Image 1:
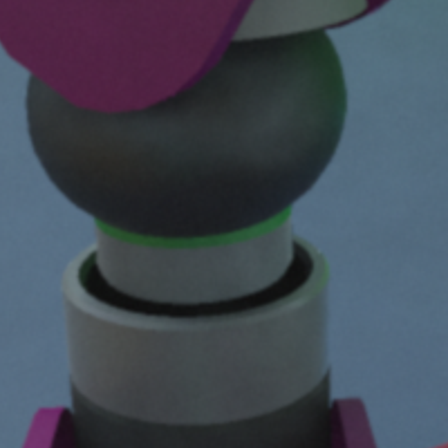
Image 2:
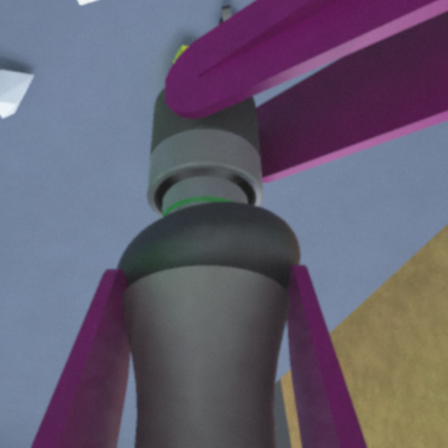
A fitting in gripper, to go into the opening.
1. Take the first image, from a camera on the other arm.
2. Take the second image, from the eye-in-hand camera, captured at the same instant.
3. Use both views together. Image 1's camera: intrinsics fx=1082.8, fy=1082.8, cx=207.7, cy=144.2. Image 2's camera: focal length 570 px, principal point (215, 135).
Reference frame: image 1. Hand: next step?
It's lined up and straight, so slide it straight in.
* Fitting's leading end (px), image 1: (195, 263)
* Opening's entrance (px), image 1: (195, 265)
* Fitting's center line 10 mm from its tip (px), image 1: (189, 146)
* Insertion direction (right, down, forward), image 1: [0.04, 0.96, 0.29]
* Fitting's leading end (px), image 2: (205, 200)
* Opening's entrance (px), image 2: (205, 200)
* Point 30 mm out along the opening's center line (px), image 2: (205, 361)
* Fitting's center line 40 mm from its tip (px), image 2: (205, 434)
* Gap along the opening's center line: 0.2 mm
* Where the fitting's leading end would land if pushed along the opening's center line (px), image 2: (205, 199)
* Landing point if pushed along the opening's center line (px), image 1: (195, 265)
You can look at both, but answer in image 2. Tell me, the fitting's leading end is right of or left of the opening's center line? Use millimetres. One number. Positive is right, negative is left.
0.0
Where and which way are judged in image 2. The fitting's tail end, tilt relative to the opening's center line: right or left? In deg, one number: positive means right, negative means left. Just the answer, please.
0.1
